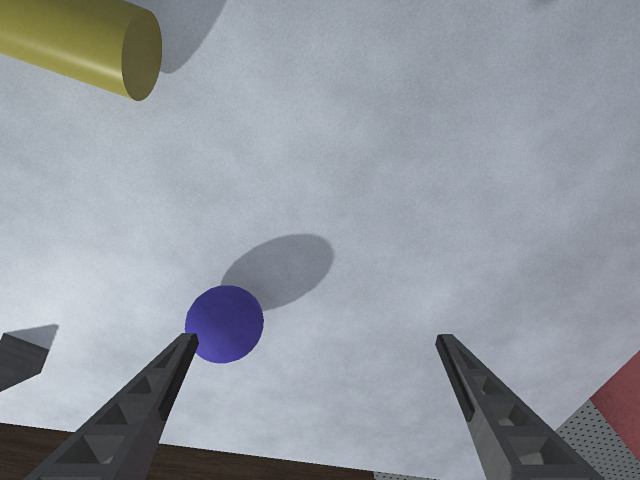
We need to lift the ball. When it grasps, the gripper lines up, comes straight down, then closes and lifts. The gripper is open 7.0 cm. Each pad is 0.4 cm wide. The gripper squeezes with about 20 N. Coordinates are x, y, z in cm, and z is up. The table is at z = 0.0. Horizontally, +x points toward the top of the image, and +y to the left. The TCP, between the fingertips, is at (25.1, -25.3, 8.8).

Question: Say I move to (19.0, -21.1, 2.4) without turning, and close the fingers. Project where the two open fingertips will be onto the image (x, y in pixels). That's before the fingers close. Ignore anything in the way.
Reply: (179, 329) and (304, 330)

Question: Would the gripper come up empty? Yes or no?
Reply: No

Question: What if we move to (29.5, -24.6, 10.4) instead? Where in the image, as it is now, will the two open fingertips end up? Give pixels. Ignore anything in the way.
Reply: (83, 227) and (466, 229)

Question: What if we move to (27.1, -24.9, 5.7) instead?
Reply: (203, 228) and (404, 229)
